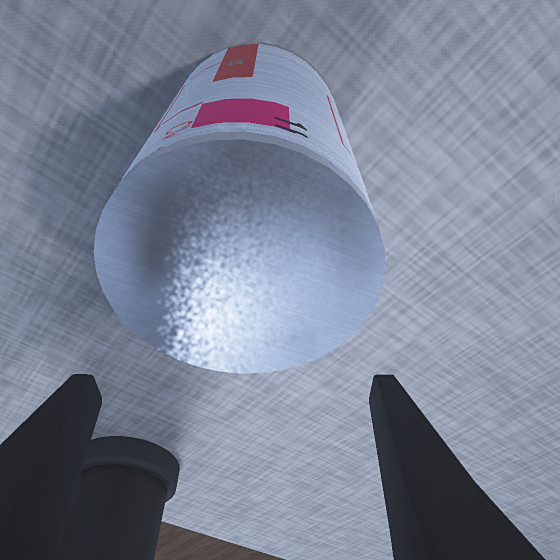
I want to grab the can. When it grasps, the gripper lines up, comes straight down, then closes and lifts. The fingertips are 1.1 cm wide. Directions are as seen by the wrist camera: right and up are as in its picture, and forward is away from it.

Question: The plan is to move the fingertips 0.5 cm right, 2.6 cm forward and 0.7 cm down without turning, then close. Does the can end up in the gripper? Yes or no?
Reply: No

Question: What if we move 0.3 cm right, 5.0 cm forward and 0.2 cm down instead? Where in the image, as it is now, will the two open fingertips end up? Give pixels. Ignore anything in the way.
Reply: (164, 357) and (349, 357)

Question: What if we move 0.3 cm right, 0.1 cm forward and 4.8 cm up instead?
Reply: (112, 184) and (381, 185)
